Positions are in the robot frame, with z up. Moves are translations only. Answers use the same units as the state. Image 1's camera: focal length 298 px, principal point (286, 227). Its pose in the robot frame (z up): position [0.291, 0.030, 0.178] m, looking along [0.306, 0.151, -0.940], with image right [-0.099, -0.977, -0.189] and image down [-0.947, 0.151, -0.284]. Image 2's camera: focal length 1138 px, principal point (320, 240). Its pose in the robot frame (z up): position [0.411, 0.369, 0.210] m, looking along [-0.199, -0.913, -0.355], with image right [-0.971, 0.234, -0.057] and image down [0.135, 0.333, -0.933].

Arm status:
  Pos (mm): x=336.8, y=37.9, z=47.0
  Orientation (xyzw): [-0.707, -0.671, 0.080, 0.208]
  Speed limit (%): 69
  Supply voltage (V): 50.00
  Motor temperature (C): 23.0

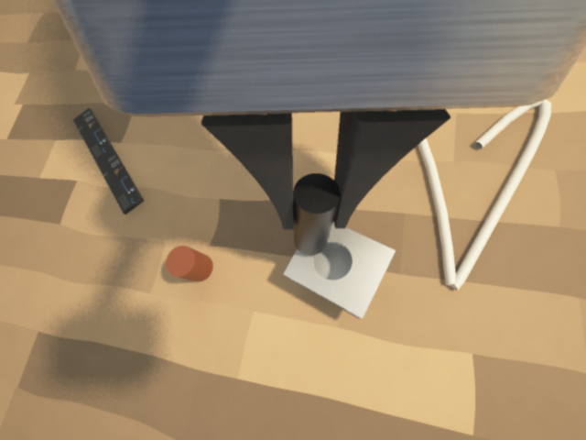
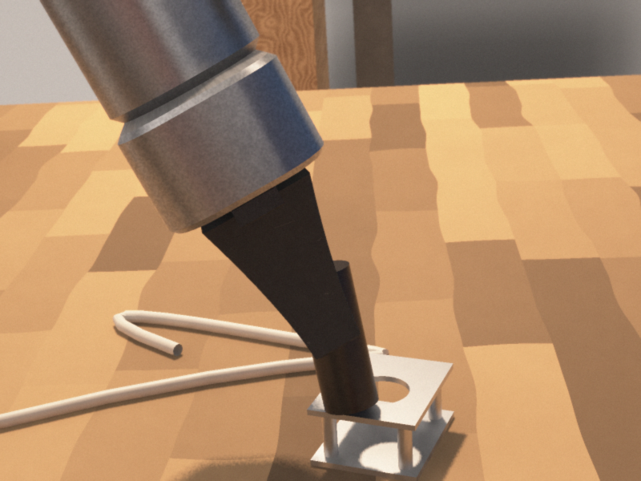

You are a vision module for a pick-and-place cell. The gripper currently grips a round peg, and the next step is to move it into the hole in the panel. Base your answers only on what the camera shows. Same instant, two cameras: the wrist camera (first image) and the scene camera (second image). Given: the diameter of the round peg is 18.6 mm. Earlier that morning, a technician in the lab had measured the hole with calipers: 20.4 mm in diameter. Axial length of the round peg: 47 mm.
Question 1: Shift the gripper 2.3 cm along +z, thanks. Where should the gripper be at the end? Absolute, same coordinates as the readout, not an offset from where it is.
x=336.8, y=37.9, z=70.0
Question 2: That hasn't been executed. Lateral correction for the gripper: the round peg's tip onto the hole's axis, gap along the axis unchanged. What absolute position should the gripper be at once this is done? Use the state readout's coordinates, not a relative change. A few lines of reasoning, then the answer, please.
Now at x=336.8, y=37.9, z=47.0
Move by x=-12.7, y=-9.7, z=0.0
x: 336.8 - 12.7 = 324.1
y: 37.9 - 9.7 = 28.2
z: 47.0 + 0.0 = 47.0
Answer: x=324.1, y=28.2, z=47.0
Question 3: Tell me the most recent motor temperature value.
23.0 C
